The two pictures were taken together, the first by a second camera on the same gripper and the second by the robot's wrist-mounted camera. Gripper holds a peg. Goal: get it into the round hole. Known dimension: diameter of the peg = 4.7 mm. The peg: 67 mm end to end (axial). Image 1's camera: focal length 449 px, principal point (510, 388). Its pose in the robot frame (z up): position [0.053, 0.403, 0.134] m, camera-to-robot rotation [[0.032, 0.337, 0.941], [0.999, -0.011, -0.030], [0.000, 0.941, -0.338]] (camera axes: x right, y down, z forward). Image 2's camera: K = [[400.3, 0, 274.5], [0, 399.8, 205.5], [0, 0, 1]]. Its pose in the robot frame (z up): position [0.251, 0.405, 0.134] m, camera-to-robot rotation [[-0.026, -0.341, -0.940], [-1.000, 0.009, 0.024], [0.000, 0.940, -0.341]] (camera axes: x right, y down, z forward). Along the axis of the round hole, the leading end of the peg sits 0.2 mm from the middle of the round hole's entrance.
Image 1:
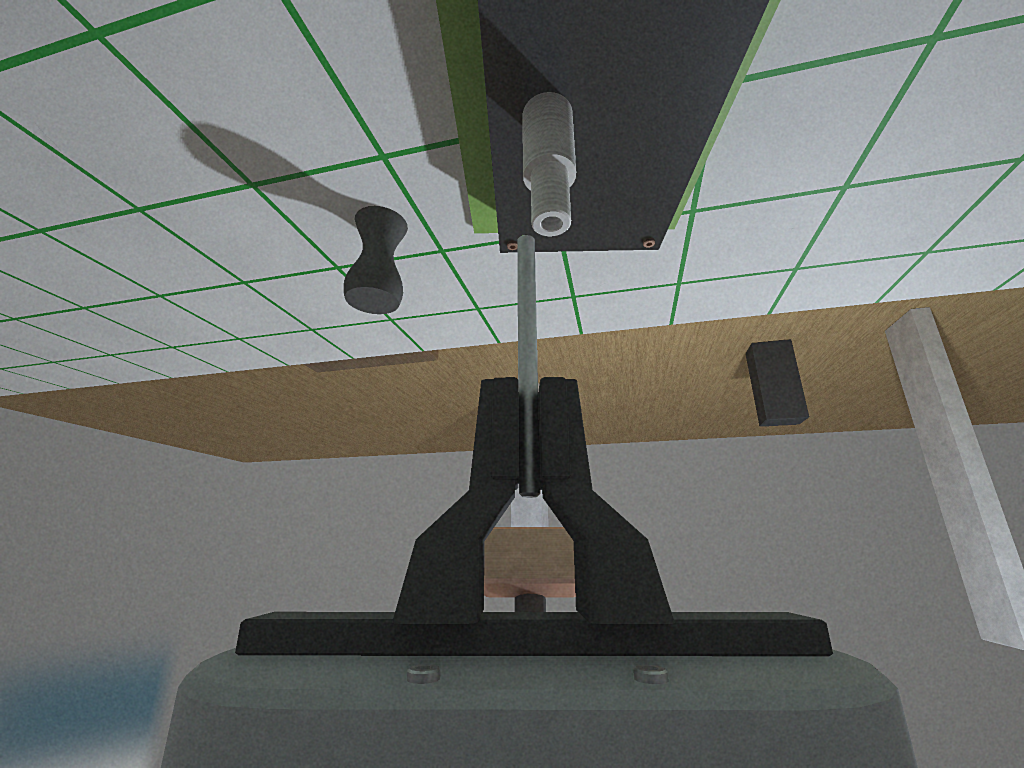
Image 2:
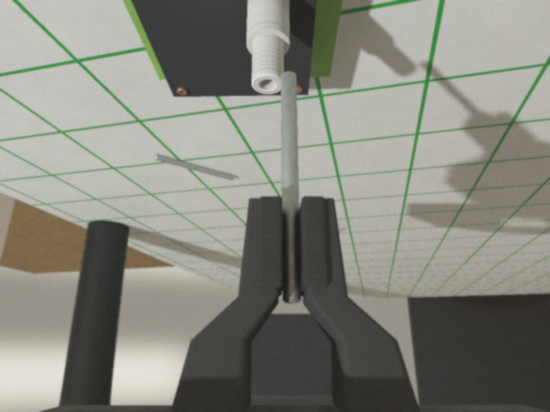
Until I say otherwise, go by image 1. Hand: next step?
Shift the peg 6.7 mm to the right and 4.9 mm nearer to the camera. Then push it straight in.
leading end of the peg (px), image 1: (526, 238)
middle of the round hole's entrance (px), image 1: (551, 224)
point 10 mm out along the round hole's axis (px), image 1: (552, 257)
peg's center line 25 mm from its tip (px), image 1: (527, 322)
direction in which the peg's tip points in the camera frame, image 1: [0.00, -0.94, 0.34]
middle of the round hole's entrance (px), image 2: (267, 85)
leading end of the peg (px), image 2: (288, 74)
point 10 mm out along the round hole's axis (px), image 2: (267, 112)
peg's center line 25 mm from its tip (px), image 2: (289, 148)
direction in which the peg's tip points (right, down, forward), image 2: [0.00, -0.94, 0.34]
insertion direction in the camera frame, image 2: [0.00, -0.94, 0.34]
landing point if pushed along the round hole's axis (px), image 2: (288, 74)
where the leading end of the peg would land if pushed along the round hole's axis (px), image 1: (526, 238)
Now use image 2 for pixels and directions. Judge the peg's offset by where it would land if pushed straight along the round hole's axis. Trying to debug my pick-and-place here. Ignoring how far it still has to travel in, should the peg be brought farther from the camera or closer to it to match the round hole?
Farther
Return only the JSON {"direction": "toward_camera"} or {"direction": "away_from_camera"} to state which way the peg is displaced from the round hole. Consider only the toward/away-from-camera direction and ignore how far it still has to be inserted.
{"direction": "toward_camera"}
